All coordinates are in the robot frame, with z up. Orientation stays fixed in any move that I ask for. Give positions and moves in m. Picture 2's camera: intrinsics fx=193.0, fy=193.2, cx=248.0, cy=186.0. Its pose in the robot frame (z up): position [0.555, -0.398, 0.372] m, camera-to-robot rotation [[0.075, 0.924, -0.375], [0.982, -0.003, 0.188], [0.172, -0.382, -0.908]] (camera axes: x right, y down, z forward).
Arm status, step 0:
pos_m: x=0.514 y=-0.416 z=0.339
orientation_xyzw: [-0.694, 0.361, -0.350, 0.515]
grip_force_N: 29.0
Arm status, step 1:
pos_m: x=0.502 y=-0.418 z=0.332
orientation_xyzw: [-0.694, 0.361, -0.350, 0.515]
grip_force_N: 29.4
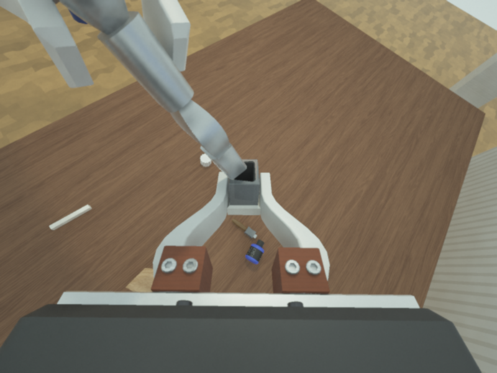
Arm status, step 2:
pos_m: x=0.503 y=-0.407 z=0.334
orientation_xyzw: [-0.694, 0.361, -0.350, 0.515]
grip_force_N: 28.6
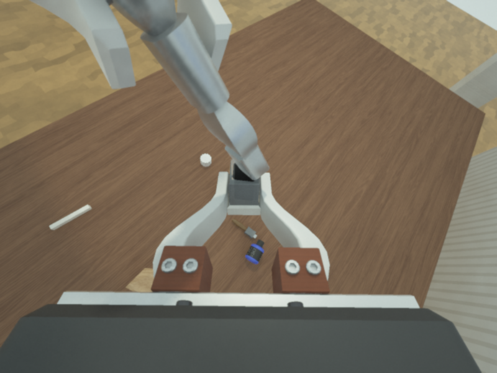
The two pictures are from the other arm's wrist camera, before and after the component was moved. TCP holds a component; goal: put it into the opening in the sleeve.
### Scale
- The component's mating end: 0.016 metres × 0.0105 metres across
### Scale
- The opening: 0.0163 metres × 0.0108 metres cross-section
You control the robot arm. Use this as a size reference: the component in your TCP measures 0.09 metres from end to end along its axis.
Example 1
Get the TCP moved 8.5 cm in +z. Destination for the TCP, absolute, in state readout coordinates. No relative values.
x=0.503 y=-0.407 z=0.419
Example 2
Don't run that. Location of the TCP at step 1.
x=0.502 y=-0.418 z=0.332
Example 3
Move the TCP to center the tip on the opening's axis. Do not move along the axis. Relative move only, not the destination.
x=-0.001 y=-0.005 z=-0.001
